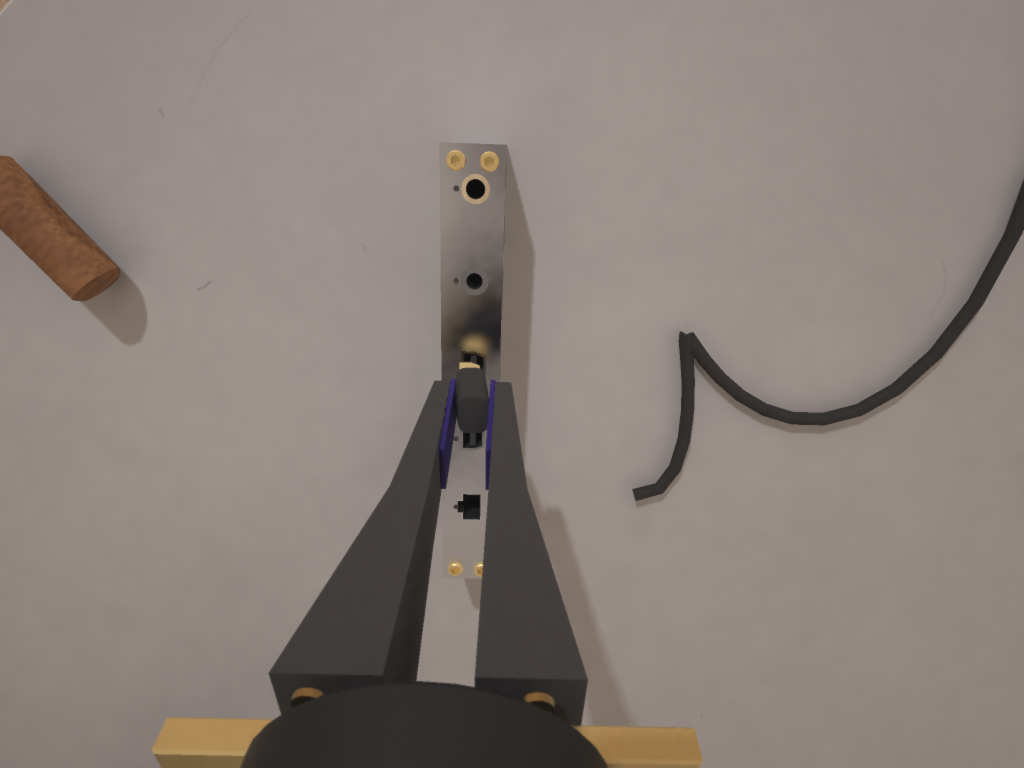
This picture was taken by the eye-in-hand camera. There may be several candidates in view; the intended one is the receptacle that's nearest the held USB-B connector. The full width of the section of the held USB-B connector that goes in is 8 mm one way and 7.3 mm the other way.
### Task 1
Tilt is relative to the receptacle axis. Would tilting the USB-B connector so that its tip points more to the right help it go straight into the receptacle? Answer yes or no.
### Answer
yes
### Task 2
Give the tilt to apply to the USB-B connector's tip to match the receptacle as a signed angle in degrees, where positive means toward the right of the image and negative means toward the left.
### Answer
+6°
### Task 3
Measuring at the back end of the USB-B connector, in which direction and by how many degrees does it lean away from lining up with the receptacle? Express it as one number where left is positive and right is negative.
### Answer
-6°
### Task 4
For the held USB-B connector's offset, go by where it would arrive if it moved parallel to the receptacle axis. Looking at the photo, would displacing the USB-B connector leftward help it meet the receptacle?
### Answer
No
